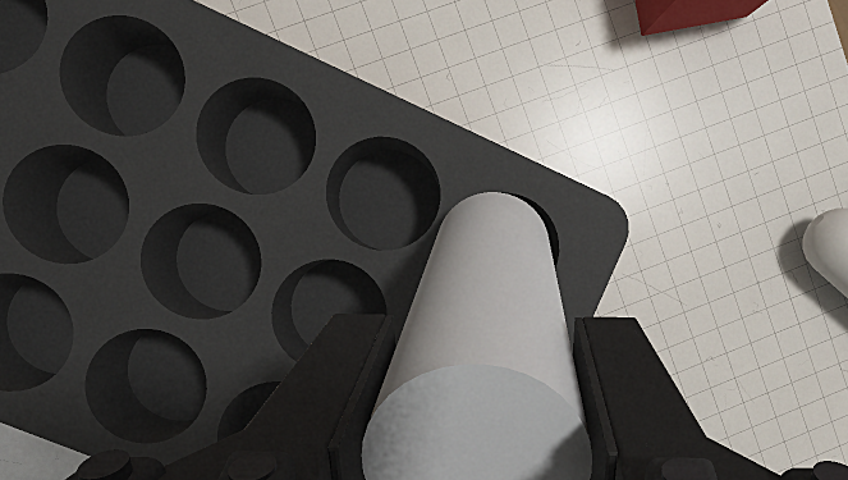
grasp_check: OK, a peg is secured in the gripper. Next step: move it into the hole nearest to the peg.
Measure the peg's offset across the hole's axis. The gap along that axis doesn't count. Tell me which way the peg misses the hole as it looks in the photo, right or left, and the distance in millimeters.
Left, 4.0 millimeters

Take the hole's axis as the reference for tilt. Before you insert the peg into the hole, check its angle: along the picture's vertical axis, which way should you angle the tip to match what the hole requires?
Down

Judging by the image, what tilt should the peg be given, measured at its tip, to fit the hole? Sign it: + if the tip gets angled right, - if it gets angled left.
-6°
